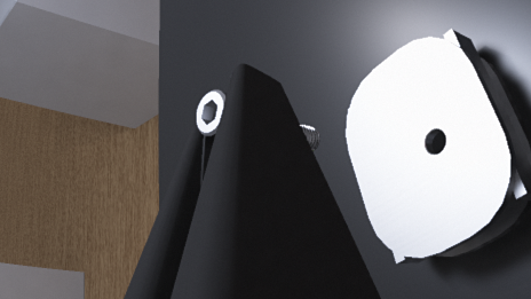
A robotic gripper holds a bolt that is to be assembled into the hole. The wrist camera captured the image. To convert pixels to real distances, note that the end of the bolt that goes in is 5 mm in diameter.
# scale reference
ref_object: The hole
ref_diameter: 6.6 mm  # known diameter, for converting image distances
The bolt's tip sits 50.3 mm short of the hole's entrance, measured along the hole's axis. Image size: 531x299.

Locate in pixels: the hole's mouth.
(435, 141)
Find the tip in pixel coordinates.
(310, 140)
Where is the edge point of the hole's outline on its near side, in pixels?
(445, 143)
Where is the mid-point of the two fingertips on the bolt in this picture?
(236, 100)
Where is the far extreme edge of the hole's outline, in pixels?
(425, 139)
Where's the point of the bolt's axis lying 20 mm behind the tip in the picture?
(232, 118)
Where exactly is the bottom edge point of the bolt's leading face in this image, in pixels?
(307, 152)
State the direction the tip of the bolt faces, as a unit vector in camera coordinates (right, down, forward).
[0.74, 0.30, 0.60]
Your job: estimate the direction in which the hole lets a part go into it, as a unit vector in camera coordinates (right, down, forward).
[0.79, 0.27, 0.55]
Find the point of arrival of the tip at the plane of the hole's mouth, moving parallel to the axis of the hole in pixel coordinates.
(451, 168)
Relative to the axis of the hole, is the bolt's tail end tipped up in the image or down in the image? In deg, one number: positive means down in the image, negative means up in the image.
-2
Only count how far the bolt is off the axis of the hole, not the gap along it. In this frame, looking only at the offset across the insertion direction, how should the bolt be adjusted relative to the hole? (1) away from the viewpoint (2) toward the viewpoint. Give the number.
1
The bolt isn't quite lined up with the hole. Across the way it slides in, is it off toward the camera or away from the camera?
toward
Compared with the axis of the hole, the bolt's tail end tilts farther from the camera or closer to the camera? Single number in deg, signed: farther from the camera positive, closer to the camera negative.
-4
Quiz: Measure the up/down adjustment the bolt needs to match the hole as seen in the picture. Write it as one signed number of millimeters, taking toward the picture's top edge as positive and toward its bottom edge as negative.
+5.8 mm
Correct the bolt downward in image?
No
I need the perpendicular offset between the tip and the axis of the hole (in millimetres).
9.0 mm
